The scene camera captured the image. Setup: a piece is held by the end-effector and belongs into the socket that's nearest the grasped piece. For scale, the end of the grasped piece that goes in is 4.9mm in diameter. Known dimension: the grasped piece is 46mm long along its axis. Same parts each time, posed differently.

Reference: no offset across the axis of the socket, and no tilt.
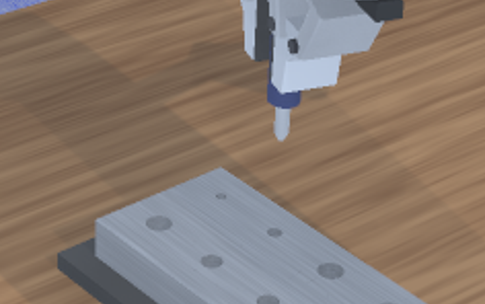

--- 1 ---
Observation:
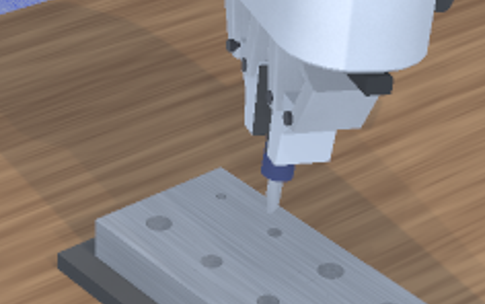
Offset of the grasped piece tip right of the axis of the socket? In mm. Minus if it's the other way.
-1.9
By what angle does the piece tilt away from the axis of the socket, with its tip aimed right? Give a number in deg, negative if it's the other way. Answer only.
-5
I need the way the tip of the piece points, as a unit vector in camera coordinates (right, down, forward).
[-0.17, 0.82, 0.55]
